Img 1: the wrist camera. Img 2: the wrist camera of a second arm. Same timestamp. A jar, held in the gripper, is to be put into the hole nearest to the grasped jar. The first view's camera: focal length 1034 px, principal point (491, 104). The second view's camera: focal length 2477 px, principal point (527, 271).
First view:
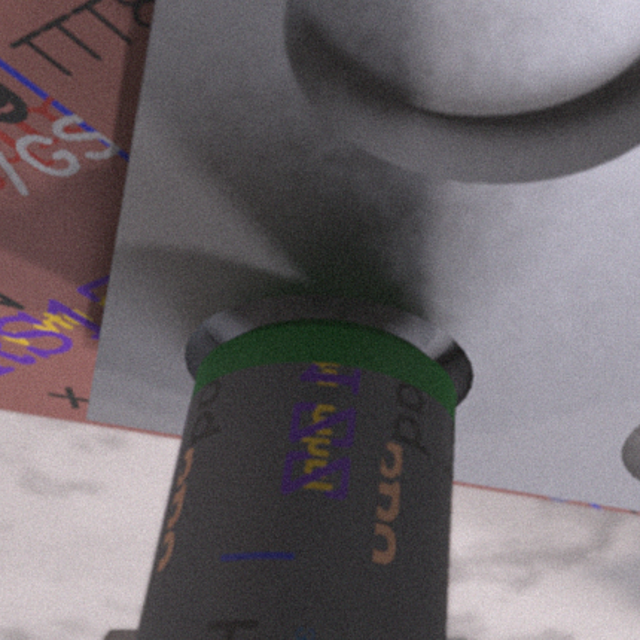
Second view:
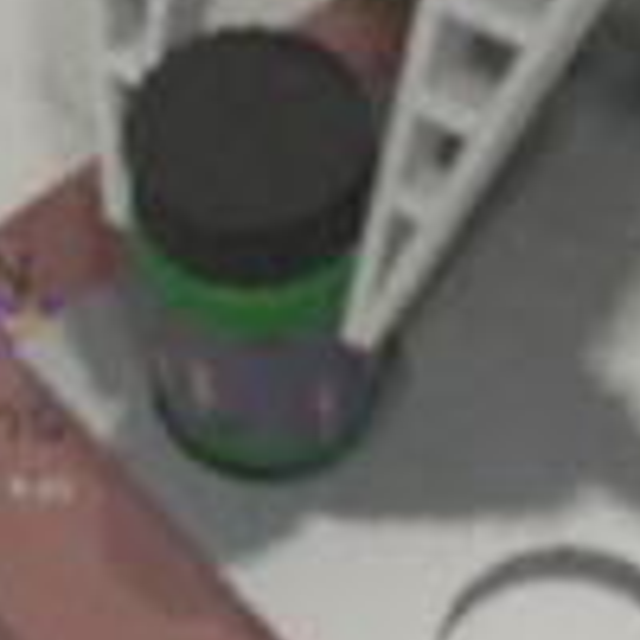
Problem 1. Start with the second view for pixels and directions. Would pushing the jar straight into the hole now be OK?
Yes. It's lined up and straight, so guide it straight in.
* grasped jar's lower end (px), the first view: (329, 376)
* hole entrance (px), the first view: (330, 372)
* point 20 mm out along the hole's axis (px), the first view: (304, 563)
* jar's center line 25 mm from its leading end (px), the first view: (296, 623)
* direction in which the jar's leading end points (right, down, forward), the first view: [0.02, -0.73, 0.68]
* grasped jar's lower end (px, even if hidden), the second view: (275, 372)
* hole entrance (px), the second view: (277, 371)
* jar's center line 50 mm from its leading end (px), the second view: (249, 135)
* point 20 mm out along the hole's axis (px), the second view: (267, 285)
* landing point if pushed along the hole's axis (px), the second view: (275, 373)
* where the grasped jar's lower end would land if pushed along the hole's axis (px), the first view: (330, 374)
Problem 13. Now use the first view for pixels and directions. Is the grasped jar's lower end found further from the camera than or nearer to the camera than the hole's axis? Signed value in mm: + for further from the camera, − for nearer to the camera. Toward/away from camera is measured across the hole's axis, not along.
0.4
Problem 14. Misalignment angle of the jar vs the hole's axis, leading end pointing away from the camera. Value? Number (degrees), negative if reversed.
0
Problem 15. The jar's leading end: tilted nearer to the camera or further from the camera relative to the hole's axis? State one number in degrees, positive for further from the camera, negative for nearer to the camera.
0
